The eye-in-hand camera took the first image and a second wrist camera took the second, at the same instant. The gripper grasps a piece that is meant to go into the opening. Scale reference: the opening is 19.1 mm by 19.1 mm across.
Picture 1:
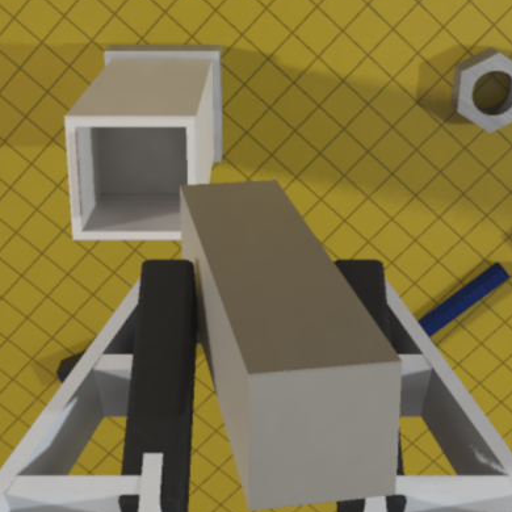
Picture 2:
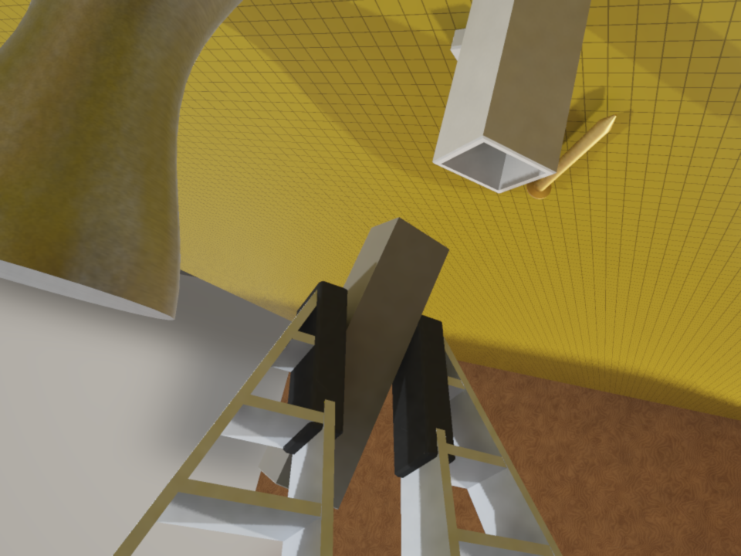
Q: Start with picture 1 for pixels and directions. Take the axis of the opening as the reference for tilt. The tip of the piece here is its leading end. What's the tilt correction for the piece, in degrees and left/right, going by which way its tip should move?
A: 10° right
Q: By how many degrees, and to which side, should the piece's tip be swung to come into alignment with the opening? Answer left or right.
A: 10 degrees, right
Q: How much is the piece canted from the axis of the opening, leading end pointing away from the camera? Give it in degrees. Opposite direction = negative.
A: +3
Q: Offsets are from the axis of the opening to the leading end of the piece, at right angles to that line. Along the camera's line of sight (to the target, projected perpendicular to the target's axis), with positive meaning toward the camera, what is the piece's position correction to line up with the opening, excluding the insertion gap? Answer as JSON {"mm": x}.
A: {"mm": -5}
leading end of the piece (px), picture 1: (228, 228)
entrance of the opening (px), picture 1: (133, 180)
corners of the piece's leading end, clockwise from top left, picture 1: (179, 184), (276, 179), (275, 269), (182, 276)
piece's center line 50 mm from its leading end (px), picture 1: (301, 385)
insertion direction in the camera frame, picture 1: [0.00, -0.33, 0.94]
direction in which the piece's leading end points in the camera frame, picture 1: [-0.18, -0.32, 0.93]
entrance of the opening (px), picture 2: (491, 168)
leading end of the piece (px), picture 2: (409, 237)
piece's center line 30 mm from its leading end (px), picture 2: (356, 354)
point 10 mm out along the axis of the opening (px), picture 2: (483, 204)
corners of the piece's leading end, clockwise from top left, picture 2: (371, 227), (399, 216), (449, 248), (418, 256)
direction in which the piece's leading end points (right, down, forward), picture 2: [0.41, -0.88, 0.26]
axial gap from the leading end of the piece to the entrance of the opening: 25 mm
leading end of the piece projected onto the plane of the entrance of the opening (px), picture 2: (433, 140)
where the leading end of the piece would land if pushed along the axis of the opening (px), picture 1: (233, 179)
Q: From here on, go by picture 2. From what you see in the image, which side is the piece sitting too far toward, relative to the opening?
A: The left
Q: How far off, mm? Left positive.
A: 15 mm
